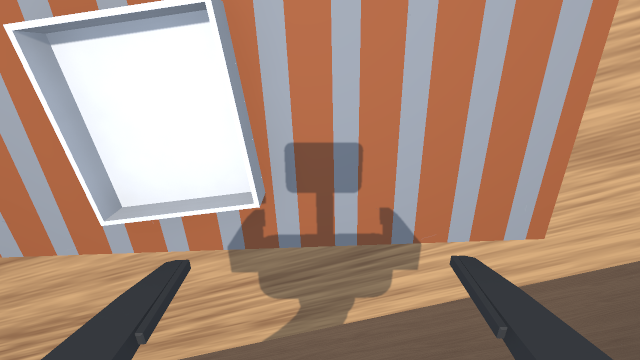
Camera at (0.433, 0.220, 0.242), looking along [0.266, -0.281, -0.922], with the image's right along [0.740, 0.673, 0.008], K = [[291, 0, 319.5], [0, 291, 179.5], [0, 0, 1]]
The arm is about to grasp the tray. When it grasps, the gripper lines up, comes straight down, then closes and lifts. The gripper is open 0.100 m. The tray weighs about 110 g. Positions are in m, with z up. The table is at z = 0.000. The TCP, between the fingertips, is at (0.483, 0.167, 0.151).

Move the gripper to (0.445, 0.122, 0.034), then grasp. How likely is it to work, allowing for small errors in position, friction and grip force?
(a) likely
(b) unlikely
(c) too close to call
b
